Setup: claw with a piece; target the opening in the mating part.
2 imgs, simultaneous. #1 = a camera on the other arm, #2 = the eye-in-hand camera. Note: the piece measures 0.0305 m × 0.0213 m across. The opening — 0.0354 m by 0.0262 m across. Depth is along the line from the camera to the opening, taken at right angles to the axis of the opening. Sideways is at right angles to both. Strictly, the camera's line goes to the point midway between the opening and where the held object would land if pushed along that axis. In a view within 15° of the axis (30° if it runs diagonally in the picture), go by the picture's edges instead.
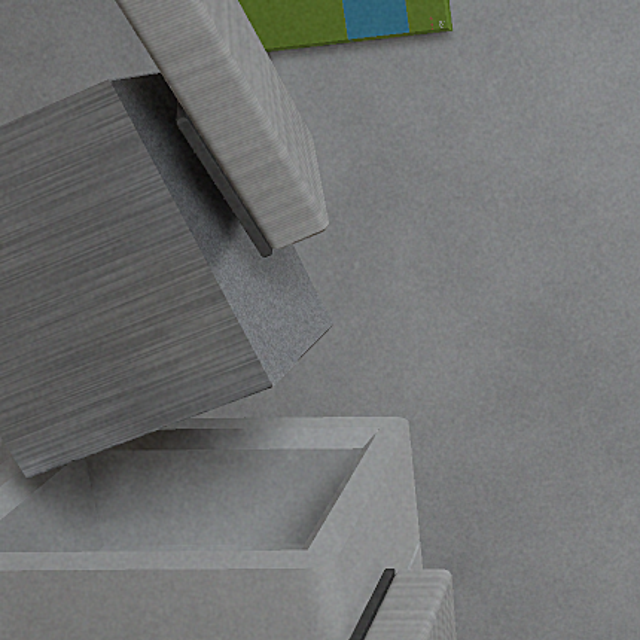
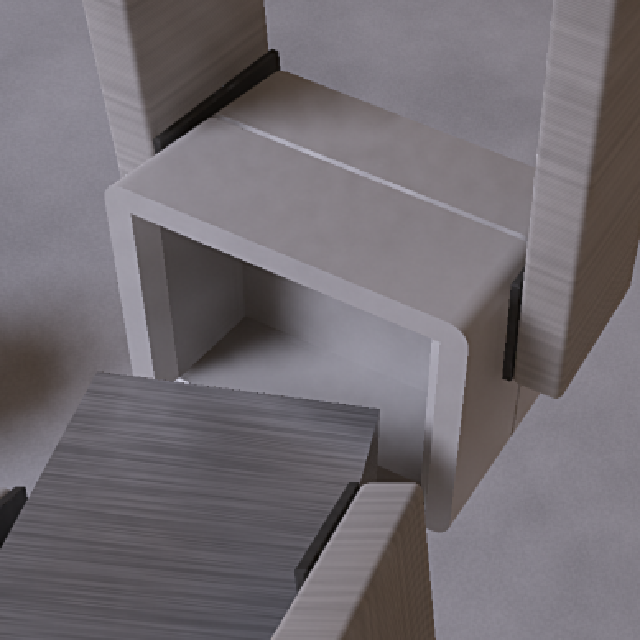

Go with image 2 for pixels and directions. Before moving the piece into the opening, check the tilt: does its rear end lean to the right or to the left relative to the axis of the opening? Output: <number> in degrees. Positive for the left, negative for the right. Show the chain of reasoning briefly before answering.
Leading end at (245, 449)
20 mm back along its center line: (188, 599)
If it were straight, that would be at (123, 580)
The difference has a component of 60.4 px to the right
At about 9.72 px/mm, that's 60.4 / 9.72 = 6.2 mm
Its rear end leans asin(6.2 / 20) = 18° that way, so its leading end points to the left
Answer: -18

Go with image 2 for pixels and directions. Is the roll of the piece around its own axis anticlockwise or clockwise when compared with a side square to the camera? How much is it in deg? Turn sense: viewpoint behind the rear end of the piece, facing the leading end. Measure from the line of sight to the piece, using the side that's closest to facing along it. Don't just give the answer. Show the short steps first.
Across its leading end, its midline runs from (109, 432) to (377, 465)
Square to the camera, that would run from (109, 411) to (372, 485)
So it's rolled about 15° anticlockwise
Answer: Anticlockwise, 15°

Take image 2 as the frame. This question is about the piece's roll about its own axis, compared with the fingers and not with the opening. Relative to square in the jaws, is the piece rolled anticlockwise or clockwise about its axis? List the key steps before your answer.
Across its leading end, its midline runs from (109, 432) to (377, 465)
Square in the fingers, that would run from (115, 450) to (375, 447)
So it's rolled about 13° clockwise
Answer: Clockwise

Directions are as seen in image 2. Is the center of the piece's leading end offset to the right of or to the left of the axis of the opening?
Right

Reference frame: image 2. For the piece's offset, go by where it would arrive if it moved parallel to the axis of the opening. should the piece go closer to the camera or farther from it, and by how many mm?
closer to the camera, 5.9 mm

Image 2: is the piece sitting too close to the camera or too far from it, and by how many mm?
too far from the camera, 5.9 mm

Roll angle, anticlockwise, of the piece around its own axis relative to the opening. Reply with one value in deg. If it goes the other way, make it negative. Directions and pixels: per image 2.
-1
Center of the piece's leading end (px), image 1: (190, 397)
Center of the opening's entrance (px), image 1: (175, 482)
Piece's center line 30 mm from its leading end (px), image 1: (54, 155)
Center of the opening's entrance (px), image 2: (285, 369)
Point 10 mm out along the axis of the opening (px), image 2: (231, 425)
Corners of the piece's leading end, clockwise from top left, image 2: (97, 370), (380, 407), (374, 518), (119, 488)
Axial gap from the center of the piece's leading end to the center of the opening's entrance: 7.7 mm
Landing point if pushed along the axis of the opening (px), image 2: (285, 406)
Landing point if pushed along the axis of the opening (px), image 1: (200, 457)
